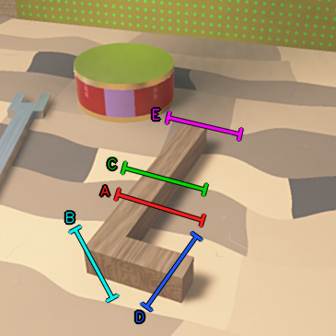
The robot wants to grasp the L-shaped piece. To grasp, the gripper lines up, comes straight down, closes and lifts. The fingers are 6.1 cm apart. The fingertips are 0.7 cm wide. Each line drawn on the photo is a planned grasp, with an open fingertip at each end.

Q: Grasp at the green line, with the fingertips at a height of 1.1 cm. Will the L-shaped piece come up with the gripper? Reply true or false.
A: true
